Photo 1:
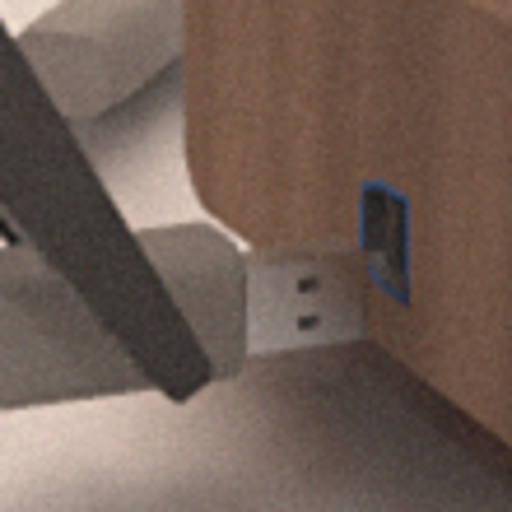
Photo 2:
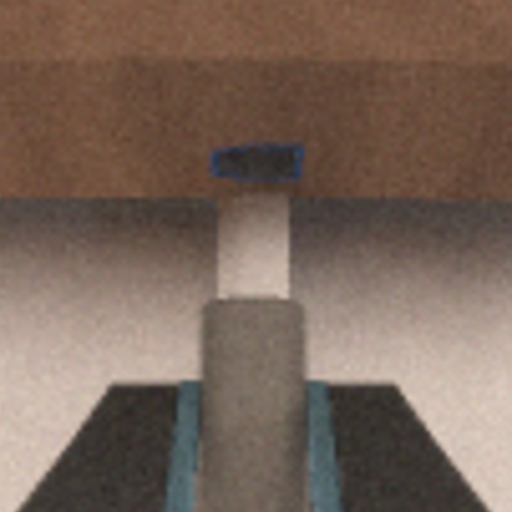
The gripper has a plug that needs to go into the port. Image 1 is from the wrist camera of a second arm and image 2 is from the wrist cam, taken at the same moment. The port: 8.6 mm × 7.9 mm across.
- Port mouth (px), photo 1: [384, 236]
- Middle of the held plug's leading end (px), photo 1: [350, 281]
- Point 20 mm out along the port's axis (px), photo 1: [171, 265]
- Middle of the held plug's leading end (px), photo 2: [253, 203]
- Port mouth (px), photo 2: [256, 163]
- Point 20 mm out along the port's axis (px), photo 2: [256, 351]
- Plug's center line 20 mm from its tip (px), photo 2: [253, 389]
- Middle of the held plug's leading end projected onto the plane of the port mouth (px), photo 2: [253, 176]
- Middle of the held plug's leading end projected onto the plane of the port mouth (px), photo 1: [382, 277]
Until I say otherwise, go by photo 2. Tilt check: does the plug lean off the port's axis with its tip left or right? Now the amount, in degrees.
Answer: 0°
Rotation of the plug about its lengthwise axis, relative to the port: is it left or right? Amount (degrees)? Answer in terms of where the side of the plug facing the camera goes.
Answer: 0°
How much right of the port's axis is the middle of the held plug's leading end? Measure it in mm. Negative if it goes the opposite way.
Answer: 0
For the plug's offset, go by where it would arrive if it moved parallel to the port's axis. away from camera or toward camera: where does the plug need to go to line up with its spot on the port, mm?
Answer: toward camera, 4 mm
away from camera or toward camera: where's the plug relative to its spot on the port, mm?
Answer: away from camera, 4 mm
